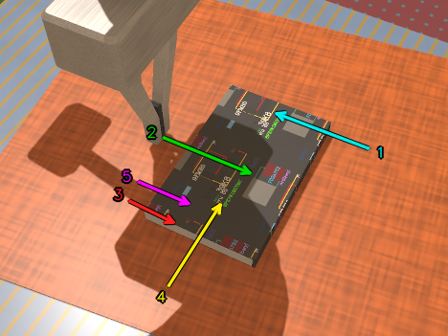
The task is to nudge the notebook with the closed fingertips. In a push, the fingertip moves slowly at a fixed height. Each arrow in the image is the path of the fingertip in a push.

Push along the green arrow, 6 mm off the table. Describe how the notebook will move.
It slides along with almost no turn.

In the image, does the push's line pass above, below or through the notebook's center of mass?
Through it

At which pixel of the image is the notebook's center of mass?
(242, 168)

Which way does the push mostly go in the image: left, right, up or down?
right

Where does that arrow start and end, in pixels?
From (163, 137) to (249, 172)
